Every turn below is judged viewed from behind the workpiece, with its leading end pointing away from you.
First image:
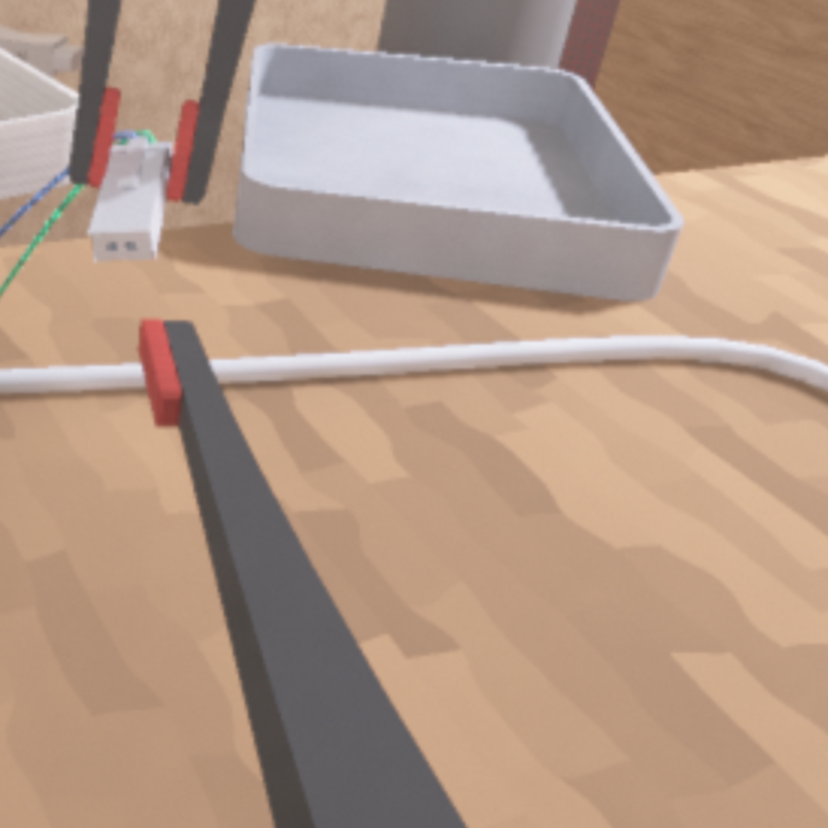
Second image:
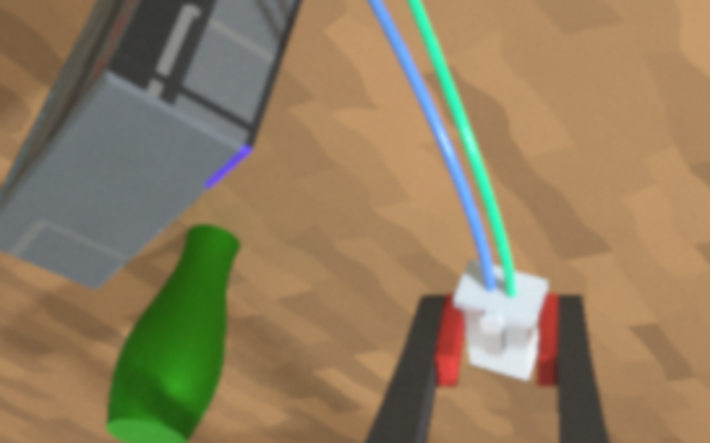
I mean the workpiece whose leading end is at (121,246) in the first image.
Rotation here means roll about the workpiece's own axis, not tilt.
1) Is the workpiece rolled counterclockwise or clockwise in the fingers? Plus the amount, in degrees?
Clockwise, 17 deg

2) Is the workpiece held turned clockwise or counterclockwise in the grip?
Clockwise
